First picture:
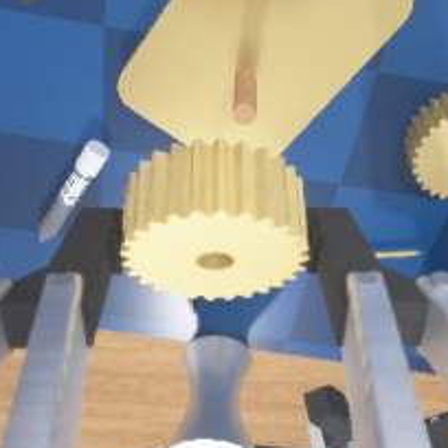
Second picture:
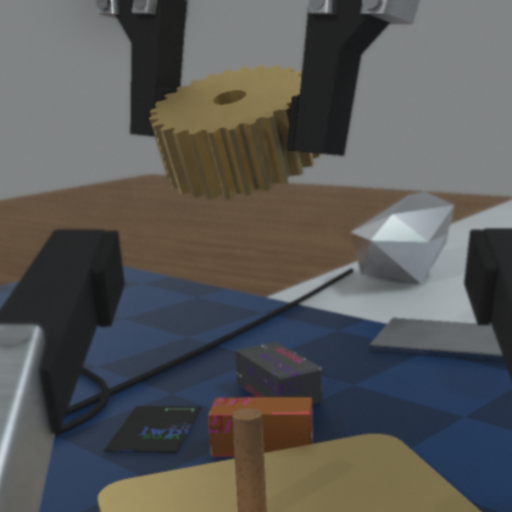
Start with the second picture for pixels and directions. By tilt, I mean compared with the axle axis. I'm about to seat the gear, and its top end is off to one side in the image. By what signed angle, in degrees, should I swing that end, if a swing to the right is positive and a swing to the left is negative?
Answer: 10.5°

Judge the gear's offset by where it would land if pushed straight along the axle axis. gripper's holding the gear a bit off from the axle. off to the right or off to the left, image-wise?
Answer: to the right

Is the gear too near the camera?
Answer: No

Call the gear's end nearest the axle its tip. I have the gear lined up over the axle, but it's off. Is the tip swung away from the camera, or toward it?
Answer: Away from the camera.

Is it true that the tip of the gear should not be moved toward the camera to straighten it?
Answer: No
